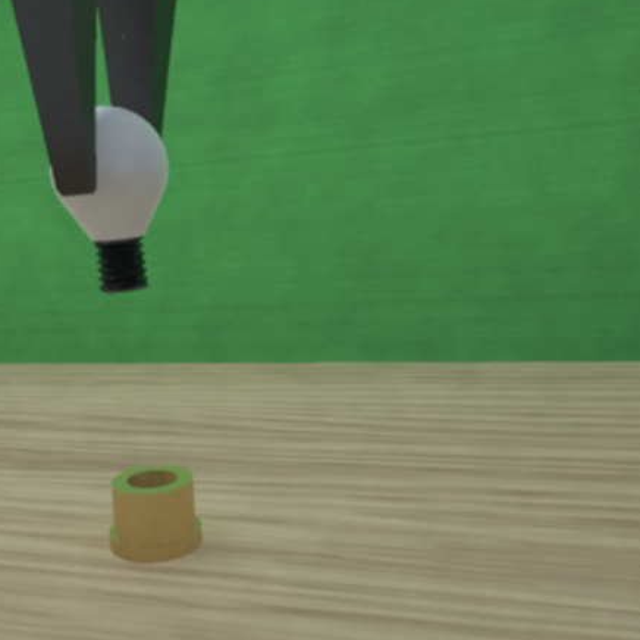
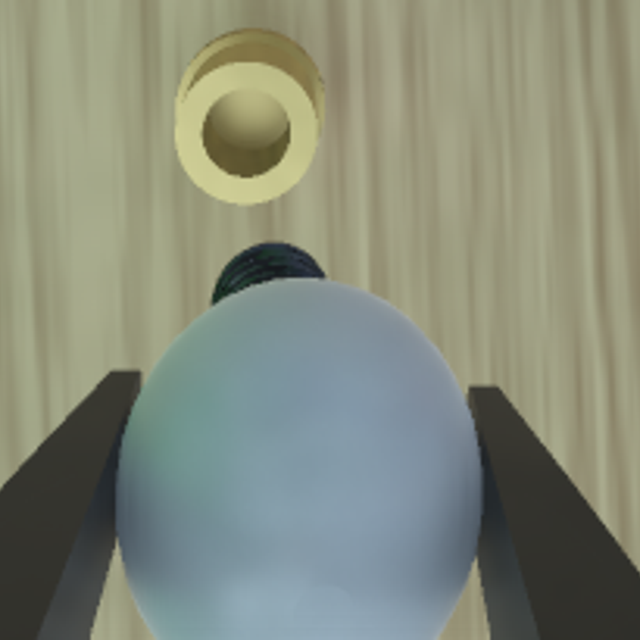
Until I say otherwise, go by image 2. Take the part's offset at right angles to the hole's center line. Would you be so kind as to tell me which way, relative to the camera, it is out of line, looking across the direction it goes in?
Away from the camera
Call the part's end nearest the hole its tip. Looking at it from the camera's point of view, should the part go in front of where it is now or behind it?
front
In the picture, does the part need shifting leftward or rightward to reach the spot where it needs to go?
It needs shifting leftward.
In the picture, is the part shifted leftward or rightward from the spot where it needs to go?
It's shifted rightward.
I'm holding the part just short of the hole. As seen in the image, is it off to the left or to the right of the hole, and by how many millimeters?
To the right, 7.2 mm
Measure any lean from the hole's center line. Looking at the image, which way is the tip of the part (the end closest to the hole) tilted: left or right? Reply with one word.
left
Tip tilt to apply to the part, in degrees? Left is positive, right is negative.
-6°
